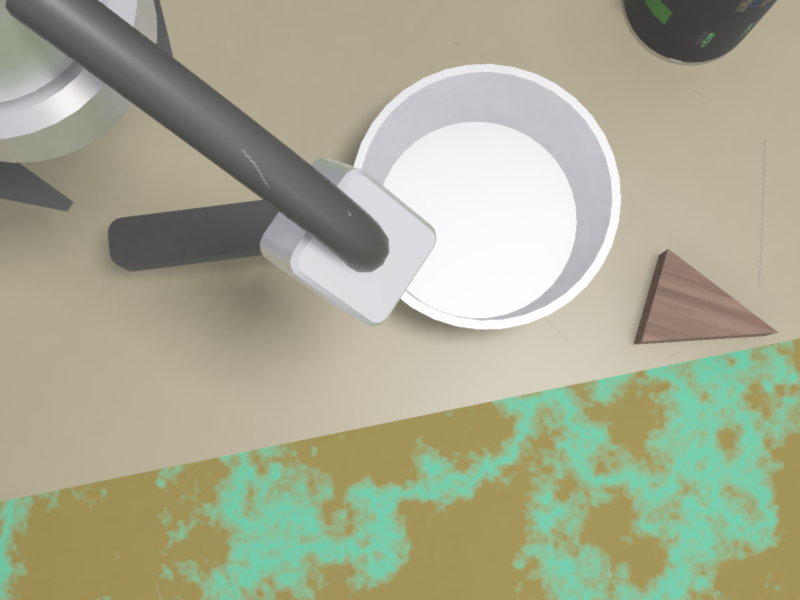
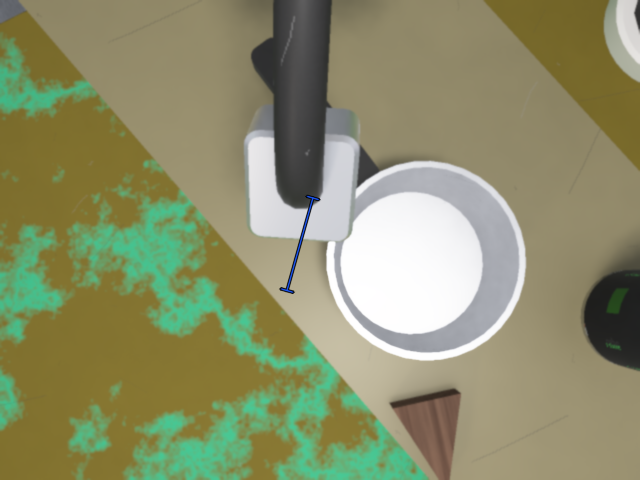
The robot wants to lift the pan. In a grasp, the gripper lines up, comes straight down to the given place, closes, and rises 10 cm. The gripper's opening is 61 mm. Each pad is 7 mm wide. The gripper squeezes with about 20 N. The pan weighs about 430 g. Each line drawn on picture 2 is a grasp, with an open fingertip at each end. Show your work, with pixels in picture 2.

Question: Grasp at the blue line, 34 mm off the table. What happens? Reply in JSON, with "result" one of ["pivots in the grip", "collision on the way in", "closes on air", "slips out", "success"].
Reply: Open fingertips: (287, 290) and (312, 197)
Way in: clear.
Between the pads: nothing. They close 14 mm to the side of it.
Answer: {"result": "closes on air"}
